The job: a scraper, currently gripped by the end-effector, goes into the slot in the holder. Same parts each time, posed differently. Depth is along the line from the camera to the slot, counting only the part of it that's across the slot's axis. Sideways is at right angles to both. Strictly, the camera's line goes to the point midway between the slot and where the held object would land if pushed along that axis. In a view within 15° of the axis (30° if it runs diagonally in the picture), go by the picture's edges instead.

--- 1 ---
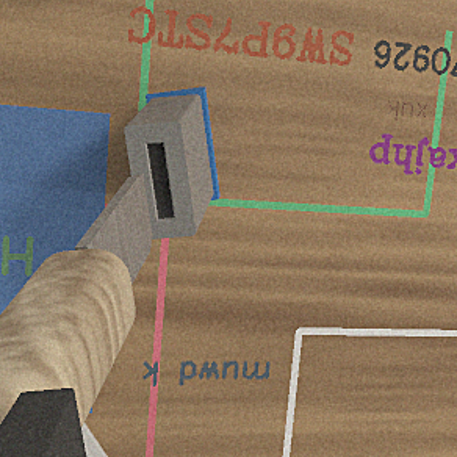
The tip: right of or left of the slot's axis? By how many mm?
0.0 mm

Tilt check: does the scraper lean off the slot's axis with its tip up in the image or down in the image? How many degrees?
0°

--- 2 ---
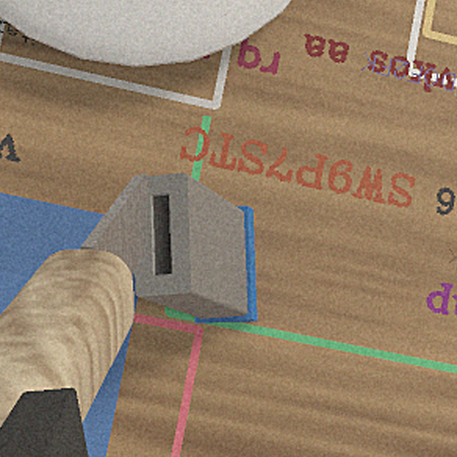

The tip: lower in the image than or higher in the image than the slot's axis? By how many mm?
Higher, 3.9 mm

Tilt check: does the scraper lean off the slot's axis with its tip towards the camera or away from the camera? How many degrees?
Away, 23°

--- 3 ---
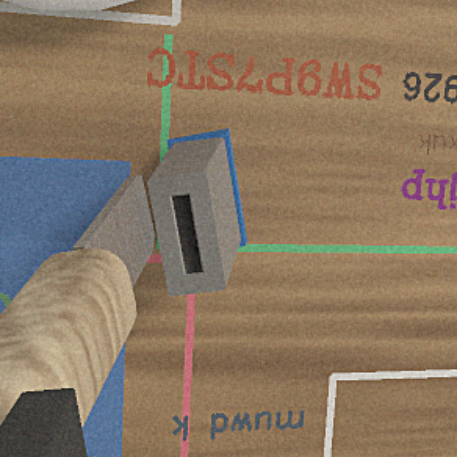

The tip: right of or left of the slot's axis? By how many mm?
Left, 10.1 mm

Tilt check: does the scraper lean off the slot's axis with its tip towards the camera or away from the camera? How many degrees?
0°

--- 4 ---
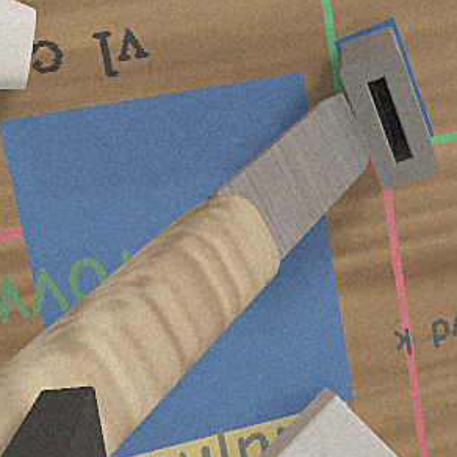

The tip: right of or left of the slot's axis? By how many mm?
Left, 6.8 mm

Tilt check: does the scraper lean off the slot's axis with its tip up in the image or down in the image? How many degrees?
Up, 7°

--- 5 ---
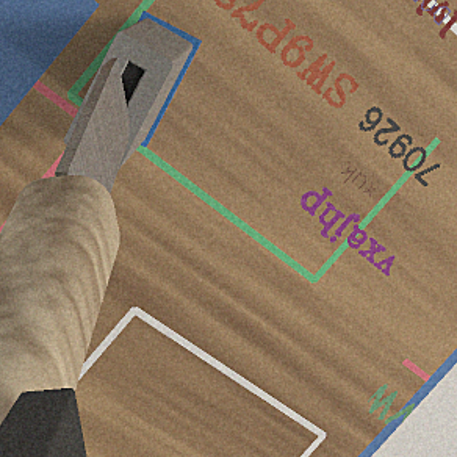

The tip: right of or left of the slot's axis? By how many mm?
Right, 1.9 mm

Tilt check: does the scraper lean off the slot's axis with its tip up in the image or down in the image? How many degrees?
Up, 12°

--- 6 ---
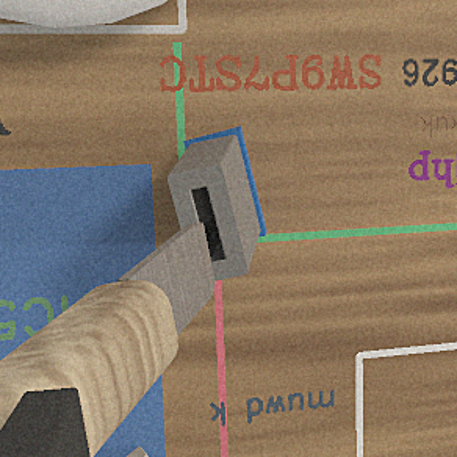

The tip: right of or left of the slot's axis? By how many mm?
Right, 2.2 mm

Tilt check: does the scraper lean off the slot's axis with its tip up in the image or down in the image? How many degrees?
Down, 4°

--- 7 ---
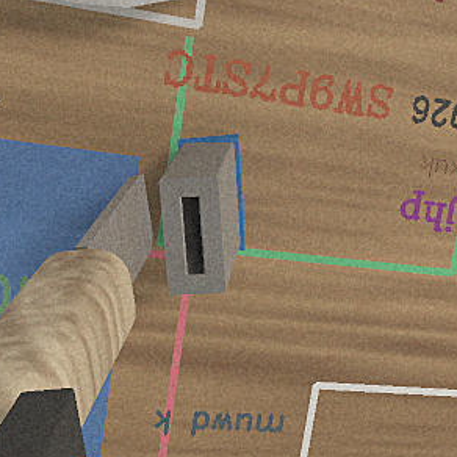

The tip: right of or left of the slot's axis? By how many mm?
Left, 11.3 mm

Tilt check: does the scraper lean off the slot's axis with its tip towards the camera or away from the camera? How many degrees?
0°

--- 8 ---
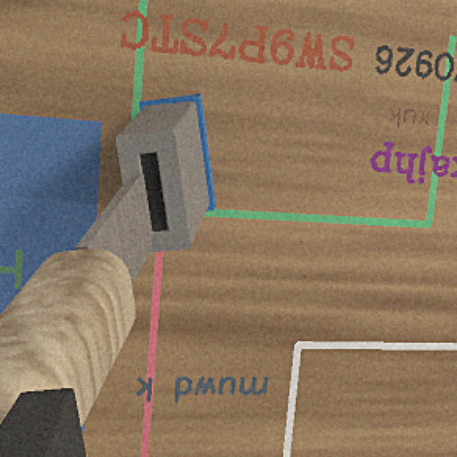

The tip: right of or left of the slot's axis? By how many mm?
0.0 mm

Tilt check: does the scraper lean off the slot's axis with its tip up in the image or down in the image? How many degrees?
0°
